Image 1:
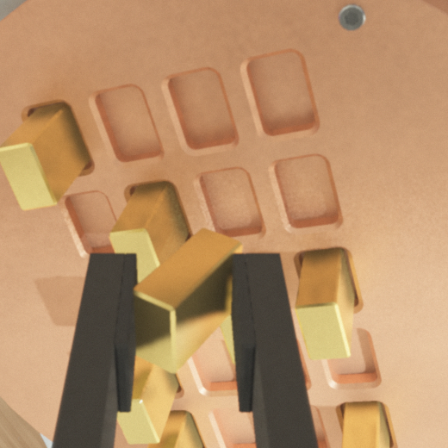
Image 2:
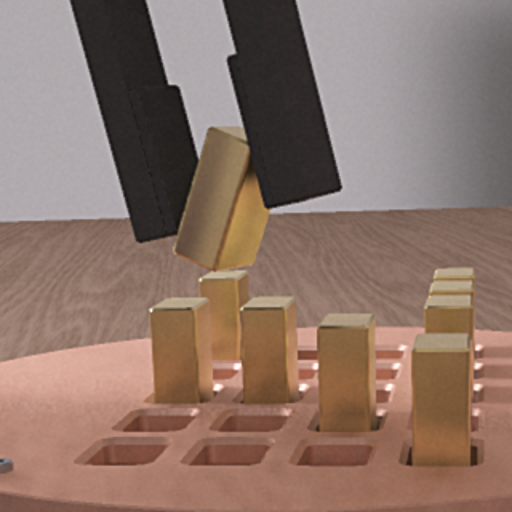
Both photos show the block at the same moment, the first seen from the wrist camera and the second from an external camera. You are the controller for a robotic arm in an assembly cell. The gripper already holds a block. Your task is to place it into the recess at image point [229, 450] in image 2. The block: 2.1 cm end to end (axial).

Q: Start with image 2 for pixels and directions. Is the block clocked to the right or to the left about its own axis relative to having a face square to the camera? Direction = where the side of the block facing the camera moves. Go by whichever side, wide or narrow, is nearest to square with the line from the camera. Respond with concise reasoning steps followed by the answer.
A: Across its leading end, its midline runs from (194, 251) to (232, 268)
Square to the camera, that would run from (191, 252) to (235, 266)
So it's rolled about 25° to the left
So: Left
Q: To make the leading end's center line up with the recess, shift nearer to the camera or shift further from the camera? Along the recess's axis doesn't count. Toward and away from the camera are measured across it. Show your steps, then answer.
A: Image 2: leading end at (213, 259), recess at (229, 450)
Image 1: leading end at (222, 265), recess at (200, 113)
Let g be the gap along the axis, d the offset away from image 2's camera, and s the offset to the right in image 2
s ≈ -1.1 mm
In image 2 it looks 31.5 mm out along the axis: 0.97 g + 0.24 d = 31.5
In image 1 it looks 16.4 mm across the axis (right is positive): 0.81 d - 0.59 s = 16.4
Solving: g = 27.7 mm, d = 19.4 mm
So: Nearer
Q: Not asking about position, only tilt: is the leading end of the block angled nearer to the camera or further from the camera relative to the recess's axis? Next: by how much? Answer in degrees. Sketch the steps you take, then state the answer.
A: If it were straight, the block would be seen about 84° from end-on
It's seen about 76° from end-on
Its rear end leans 84 - 76 = 8° nearer to the camera, so its leading end points further from the camera
So: 8° further
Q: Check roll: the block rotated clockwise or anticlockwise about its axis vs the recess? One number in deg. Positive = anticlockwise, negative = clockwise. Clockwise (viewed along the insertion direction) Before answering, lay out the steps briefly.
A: Across its leading end, its midline runs from (194, 251) to (232, 268)
Matched to the recess, that would run from (191, 252) to (235, 267)
So it's rolled about 17° clockwise
So: -17
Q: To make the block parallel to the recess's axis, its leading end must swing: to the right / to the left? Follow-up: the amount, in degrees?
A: 19° right
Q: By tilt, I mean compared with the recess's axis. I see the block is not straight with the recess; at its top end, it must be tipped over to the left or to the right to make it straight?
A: It must be tipped to the left.
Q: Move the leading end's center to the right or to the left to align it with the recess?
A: Right
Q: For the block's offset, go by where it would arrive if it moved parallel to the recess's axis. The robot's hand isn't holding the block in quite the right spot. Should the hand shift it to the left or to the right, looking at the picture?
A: It should shift it to the right.
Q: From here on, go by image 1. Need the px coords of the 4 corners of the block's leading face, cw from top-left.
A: (204, 228), (241, 242), (239, 301), (204, 286)
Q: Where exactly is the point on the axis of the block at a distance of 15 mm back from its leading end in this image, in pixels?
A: (174, 312)
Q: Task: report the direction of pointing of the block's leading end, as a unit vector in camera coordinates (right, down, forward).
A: [0.56, -0.45, 0.70]
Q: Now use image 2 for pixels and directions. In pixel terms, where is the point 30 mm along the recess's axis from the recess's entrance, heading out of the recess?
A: (220, 257)
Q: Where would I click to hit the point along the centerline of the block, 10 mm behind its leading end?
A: (230, 202)
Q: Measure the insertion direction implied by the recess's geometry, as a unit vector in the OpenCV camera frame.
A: [0.02, 0.97, 0.25]
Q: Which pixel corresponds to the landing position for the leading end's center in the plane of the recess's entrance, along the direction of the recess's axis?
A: (220, 423)
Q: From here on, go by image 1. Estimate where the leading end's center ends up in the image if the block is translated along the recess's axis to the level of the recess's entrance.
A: (247, 189)
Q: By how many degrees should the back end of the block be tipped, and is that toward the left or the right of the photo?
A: 19°, toward the right.
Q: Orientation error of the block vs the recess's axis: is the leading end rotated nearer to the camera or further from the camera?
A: Nearer
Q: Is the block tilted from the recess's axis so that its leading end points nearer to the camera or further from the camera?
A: Nearer
